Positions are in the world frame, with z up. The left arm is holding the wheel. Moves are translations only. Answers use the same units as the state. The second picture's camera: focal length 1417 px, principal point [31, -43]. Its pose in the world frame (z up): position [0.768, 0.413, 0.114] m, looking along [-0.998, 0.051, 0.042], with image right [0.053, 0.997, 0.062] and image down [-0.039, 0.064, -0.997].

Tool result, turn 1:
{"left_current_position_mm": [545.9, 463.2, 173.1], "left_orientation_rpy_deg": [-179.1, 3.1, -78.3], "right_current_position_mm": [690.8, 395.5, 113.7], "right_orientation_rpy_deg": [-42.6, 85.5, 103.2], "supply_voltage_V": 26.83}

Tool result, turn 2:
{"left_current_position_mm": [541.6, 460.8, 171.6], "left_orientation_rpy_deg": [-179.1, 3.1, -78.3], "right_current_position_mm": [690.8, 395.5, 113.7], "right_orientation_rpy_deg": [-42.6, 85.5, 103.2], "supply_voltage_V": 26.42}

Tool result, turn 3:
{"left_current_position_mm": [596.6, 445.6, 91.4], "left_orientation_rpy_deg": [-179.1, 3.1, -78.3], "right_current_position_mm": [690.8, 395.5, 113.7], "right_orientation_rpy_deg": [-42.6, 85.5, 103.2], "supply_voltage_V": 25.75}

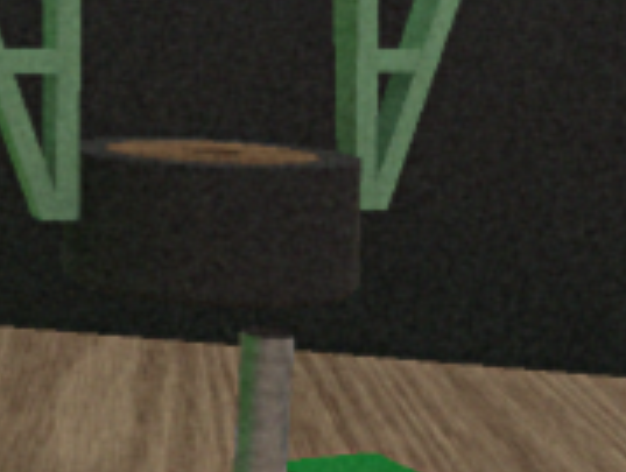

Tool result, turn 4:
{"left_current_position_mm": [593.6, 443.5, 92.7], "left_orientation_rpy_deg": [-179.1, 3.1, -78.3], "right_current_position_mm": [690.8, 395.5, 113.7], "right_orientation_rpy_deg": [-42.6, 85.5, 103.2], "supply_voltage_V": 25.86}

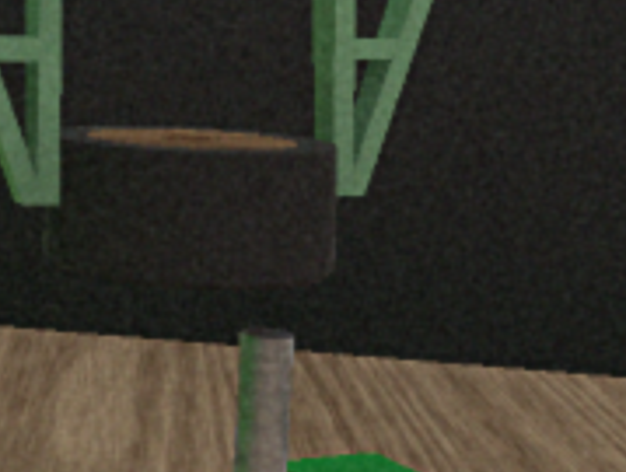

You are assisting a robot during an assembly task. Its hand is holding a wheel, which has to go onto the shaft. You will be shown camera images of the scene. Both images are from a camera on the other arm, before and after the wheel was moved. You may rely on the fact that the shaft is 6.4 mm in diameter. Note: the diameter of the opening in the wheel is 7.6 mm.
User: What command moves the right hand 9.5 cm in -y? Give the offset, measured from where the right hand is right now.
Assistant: [0.0, -95.0, 0.0]

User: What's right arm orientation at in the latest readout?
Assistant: [-42.6, 85.5, 103.2]

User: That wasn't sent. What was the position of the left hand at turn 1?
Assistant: [545.9, 463.2, 173.1]
